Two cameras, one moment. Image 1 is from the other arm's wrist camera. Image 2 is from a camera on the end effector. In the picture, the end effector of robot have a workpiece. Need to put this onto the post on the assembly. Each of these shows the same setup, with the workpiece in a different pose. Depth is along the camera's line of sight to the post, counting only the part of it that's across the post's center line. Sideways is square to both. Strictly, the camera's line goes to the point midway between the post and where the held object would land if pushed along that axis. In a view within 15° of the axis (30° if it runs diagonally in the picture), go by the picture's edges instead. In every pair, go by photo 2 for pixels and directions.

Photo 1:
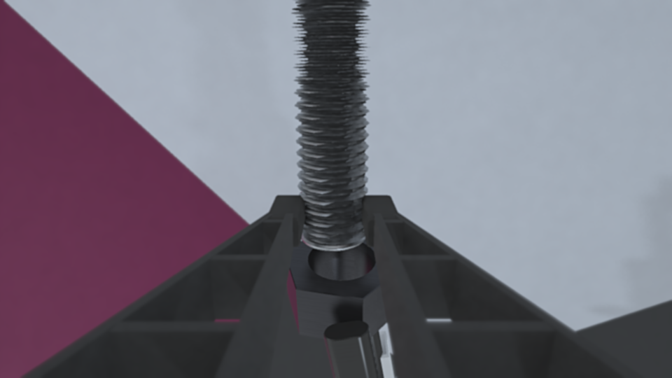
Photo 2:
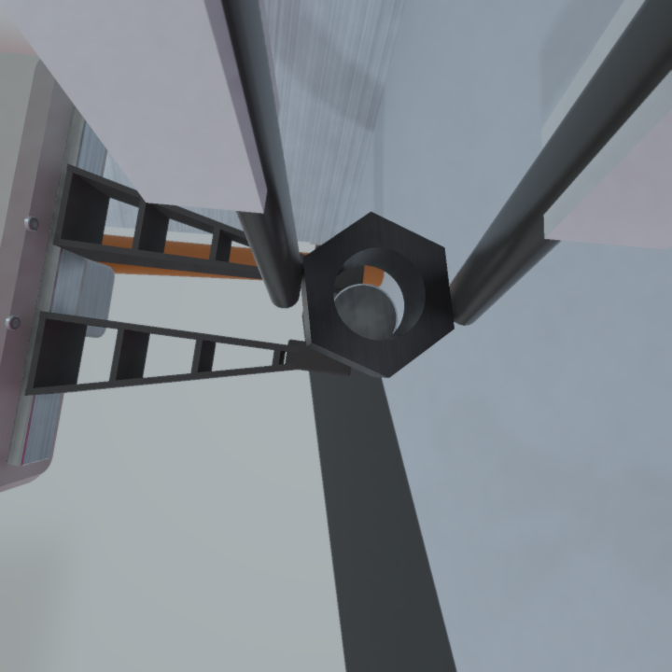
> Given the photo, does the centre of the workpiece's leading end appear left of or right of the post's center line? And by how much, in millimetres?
0.3 mm right
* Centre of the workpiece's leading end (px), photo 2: (365, 305)

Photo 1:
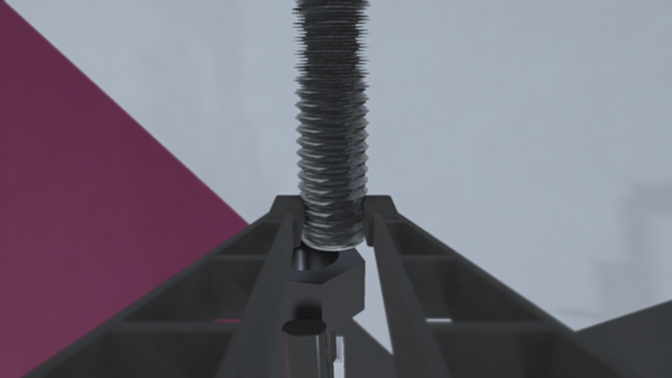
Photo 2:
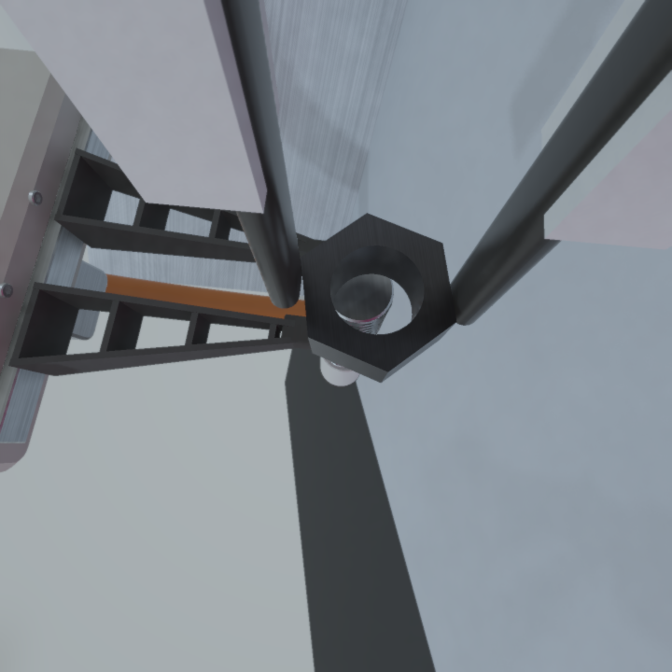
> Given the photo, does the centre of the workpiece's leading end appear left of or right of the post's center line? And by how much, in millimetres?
5.7 mm right
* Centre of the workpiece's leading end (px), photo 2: (371, 311)

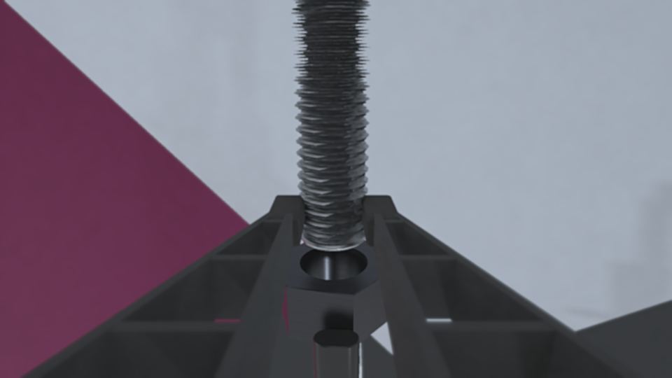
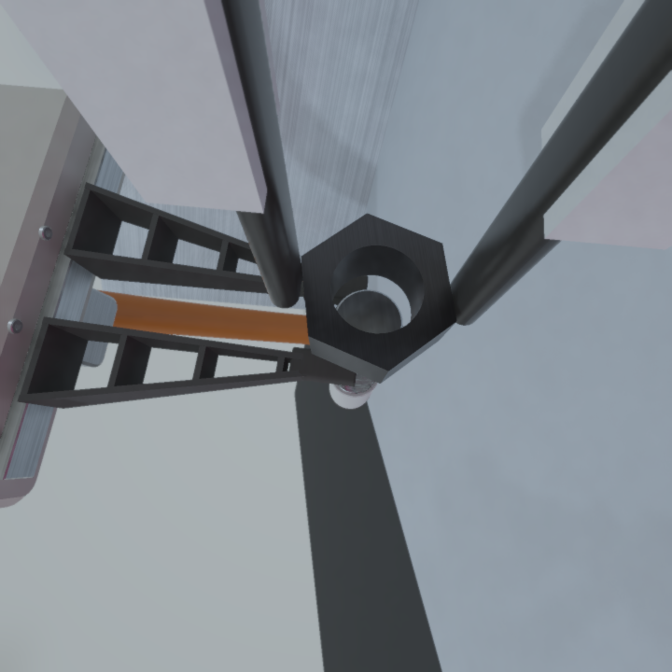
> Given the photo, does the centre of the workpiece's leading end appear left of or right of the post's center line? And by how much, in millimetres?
0.0 mm
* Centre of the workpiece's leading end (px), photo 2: (370, 312)

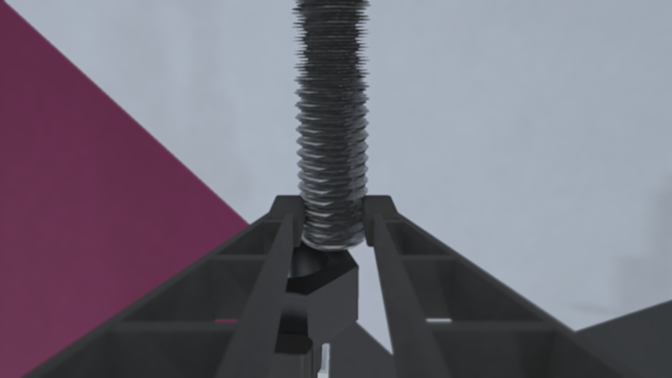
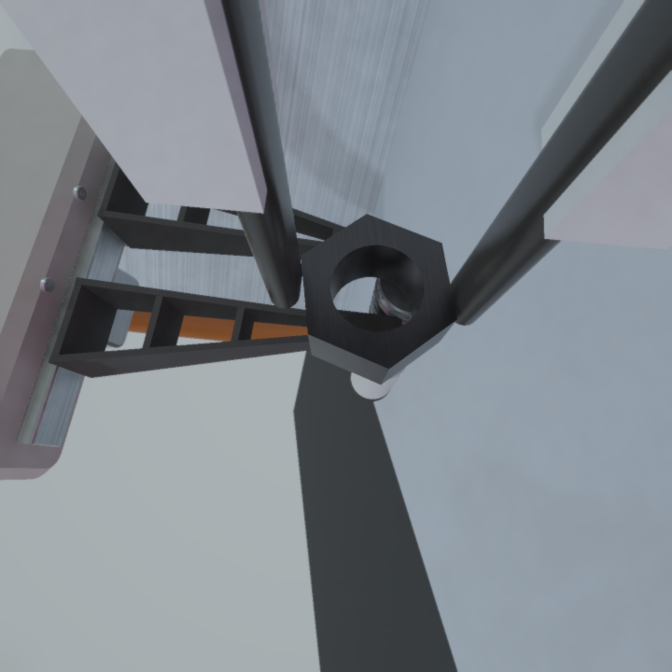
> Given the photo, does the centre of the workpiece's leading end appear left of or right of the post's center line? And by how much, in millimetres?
9.2 mm left
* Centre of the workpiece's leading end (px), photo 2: (371, 314)
